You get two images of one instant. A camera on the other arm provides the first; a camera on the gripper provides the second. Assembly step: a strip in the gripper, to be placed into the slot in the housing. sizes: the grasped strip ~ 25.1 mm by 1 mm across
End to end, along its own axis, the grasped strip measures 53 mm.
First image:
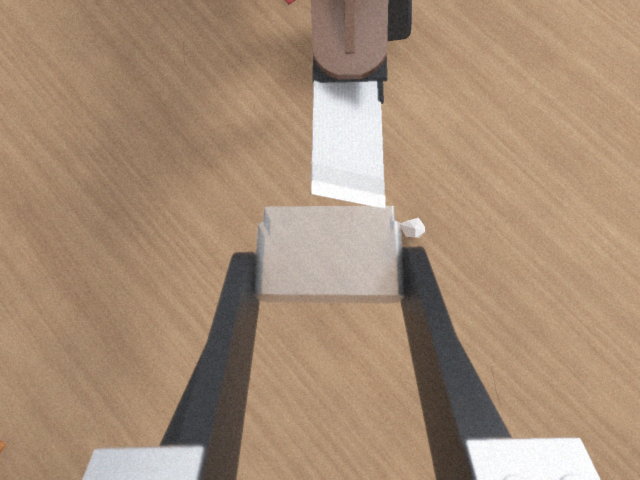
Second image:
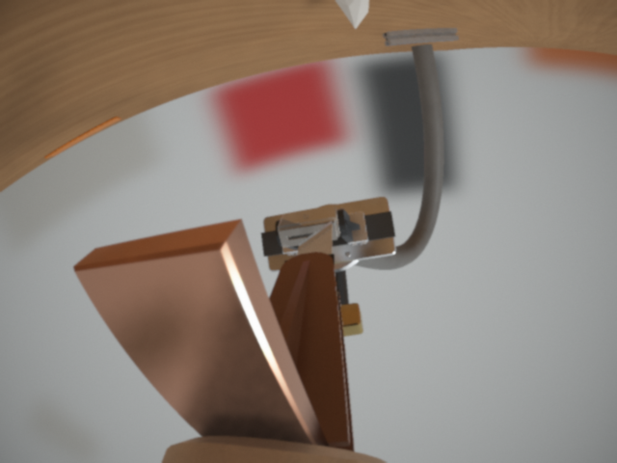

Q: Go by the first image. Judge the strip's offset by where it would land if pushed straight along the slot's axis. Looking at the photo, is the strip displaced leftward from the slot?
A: No
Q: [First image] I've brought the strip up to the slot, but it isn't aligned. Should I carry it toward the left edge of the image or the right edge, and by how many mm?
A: The left edge, 6.0 mm
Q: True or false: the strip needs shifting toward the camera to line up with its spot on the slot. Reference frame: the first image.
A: True
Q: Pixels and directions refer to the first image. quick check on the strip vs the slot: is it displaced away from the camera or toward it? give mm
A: away from the camera, 3.5 mm
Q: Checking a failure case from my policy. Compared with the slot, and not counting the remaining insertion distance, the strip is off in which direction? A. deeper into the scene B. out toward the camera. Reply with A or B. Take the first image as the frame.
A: A
